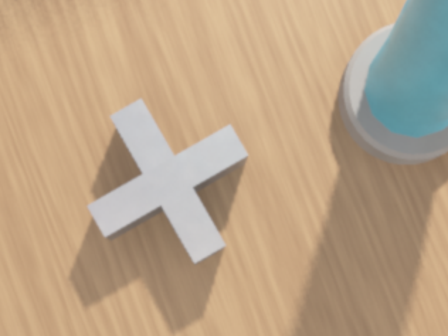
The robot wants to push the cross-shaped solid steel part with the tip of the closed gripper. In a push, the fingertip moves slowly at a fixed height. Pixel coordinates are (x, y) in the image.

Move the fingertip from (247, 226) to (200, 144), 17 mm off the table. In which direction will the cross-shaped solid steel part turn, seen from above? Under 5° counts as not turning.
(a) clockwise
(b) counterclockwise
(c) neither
b
